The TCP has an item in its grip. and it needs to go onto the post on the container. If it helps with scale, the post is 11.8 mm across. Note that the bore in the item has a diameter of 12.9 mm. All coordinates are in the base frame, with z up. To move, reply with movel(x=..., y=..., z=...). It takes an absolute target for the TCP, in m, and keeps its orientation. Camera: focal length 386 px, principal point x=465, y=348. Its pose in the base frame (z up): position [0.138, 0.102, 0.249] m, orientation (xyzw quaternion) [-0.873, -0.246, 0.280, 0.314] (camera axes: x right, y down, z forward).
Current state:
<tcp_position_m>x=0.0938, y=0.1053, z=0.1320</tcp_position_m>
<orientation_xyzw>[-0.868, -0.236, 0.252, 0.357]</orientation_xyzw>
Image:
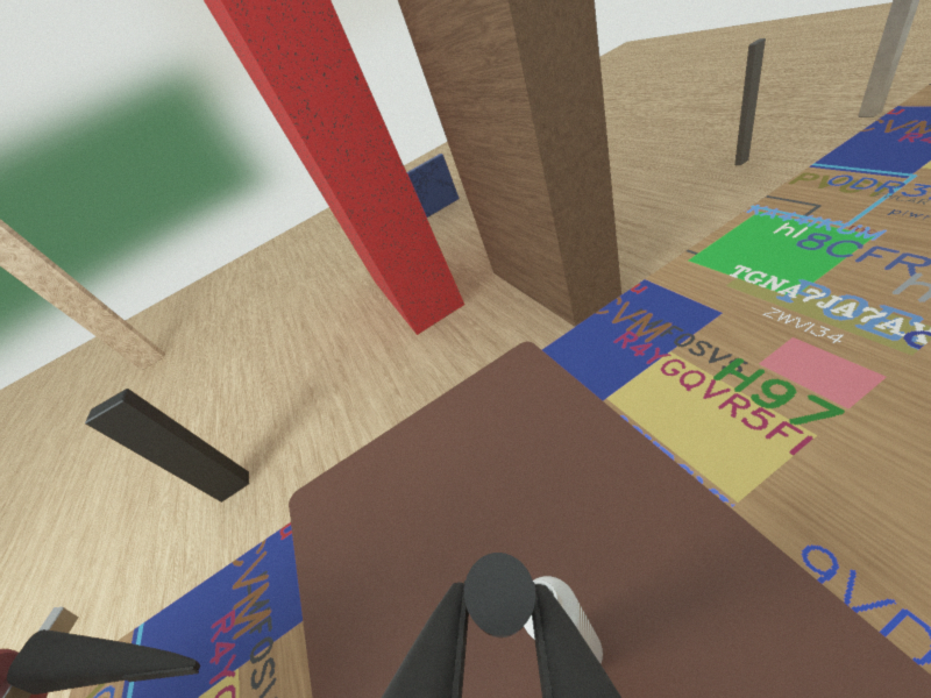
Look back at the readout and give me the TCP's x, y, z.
x=0.0938, y=0.1053, z=0.1320

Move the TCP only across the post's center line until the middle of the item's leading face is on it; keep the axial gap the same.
movel(x=0.0919, y=0.1147, z=0.1320)

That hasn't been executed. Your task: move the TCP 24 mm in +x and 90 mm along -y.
movel(x=0.1178, y=0.0153, z=0.1320)
